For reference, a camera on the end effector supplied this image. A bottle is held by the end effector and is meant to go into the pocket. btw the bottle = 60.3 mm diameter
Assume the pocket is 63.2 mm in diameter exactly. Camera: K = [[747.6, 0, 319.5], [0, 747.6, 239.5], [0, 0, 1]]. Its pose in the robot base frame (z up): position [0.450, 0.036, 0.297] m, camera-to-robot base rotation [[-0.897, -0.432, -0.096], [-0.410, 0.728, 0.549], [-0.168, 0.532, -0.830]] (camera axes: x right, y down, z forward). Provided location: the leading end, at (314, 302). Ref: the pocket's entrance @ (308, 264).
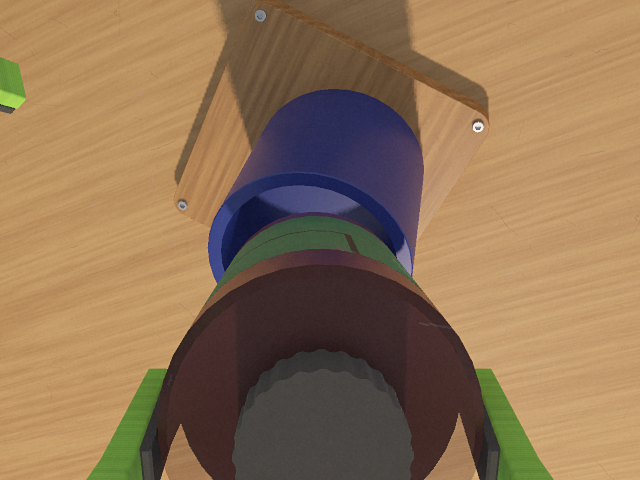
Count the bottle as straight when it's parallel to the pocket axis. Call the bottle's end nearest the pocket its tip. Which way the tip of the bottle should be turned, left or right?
It should be turned to the right.
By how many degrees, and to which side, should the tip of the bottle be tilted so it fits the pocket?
3° to the right
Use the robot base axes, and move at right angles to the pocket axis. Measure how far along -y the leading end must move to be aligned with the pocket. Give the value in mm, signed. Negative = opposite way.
-1.5
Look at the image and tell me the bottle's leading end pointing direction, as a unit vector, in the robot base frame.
[-0.02, 0.46, -0.89]
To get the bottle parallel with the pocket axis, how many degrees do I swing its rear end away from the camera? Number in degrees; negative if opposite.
27
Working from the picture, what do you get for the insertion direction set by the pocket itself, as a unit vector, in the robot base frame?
[0.00, 0.00, -1.00]
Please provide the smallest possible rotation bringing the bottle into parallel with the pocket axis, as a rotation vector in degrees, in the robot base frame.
[-27, -1, 0]
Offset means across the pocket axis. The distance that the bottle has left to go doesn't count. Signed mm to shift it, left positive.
5.8 mm
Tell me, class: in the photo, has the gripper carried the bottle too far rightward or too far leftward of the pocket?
It has carried it too far rightward.
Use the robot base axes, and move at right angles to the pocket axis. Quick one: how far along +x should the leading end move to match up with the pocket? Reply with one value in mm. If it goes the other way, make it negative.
5.7
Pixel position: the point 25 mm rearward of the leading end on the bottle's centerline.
(315, 320)
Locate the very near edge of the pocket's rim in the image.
(330, 190)
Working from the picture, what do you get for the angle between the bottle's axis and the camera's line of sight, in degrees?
12
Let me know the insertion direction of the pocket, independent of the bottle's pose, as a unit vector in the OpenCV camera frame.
[0.17, -0.53, 0.83]
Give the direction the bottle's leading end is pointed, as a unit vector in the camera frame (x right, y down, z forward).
[-0.02, -0.13, 0.99]
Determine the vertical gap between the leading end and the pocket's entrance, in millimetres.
19.7
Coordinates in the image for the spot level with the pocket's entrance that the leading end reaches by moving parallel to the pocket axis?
(324, 268)
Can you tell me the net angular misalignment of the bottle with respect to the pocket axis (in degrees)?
28
